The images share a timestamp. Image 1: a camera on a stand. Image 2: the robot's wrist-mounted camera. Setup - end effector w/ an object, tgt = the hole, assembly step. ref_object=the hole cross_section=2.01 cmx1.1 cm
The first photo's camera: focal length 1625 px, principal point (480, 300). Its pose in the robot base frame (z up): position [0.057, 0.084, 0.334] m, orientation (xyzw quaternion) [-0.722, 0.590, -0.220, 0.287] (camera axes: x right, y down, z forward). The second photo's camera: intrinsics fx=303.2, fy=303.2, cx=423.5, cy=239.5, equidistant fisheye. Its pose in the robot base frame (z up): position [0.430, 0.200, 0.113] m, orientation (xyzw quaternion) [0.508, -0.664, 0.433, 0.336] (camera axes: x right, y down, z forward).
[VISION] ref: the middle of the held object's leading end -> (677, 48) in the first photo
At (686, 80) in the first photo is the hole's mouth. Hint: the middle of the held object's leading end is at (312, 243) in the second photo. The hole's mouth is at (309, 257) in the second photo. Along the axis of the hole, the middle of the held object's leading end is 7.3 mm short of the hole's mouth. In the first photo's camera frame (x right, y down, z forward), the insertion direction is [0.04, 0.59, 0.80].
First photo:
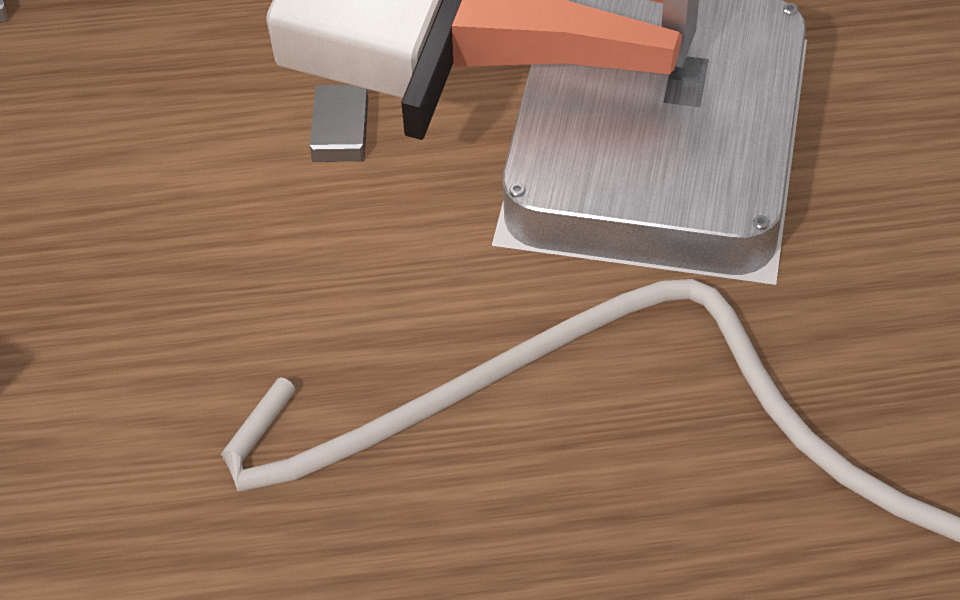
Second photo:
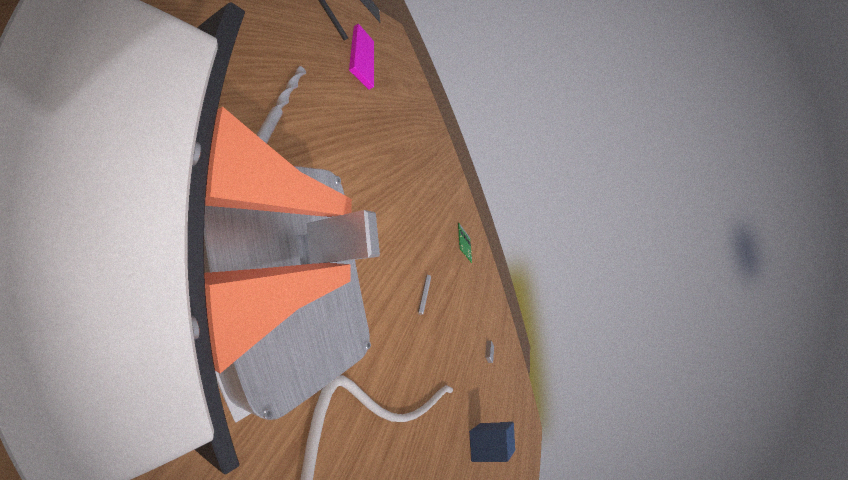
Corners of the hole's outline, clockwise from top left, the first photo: (672, 54), (708, 58), (700, 107), (663, 102)
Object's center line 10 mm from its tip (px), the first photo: (679, 24)
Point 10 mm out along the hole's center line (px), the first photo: (688, 56)
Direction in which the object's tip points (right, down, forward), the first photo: [0.04, 0.59, 0.80]
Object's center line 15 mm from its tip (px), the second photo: (341, 239)
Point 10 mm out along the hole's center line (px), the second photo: (325, 255)
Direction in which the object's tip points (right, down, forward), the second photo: [-0.91, 0.13, 0.40]
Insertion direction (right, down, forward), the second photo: [-0.91, 0.13, 0.40]
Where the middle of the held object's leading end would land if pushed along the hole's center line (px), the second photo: (300, 246)
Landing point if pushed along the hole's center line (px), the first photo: (676, 66)
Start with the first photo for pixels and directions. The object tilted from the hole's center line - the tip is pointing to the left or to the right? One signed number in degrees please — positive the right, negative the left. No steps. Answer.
0
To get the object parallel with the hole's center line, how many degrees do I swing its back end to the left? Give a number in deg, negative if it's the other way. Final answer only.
0
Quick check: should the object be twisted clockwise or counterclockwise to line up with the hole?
counterclockwise
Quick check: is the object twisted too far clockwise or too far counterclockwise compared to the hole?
clockwise
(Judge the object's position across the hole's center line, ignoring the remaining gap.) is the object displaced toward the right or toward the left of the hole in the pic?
toward the left
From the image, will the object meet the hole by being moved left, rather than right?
No
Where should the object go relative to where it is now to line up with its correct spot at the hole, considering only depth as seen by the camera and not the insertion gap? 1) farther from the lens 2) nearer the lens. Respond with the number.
2
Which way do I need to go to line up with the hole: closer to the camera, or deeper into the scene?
Closer to the camera.
